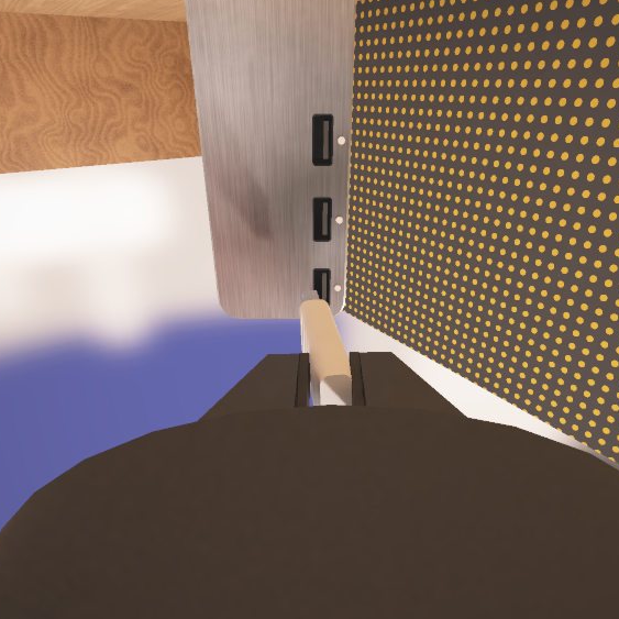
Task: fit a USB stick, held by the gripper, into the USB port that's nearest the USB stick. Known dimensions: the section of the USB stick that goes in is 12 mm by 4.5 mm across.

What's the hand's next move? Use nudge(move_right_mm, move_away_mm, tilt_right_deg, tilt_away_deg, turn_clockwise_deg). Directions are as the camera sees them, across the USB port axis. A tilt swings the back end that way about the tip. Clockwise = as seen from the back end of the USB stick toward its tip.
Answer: nudge(3.5, 1.1, -8, 0, 2)

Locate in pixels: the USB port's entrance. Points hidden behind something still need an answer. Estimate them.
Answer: [321, 287]

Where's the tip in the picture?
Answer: [309, 309]

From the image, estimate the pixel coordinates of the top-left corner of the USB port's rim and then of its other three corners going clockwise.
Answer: [314, 269], [329, 269], [328, 305], [314, 305]

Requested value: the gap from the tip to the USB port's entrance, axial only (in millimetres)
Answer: 20

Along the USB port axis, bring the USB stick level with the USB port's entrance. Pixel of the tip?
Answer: [311, 284]

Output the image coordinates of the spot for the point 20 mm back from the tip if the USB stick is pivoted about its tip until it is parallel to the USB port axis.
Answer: [307, 341]

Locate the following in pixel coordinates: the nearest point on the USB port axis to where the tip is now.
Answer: [321, 313]
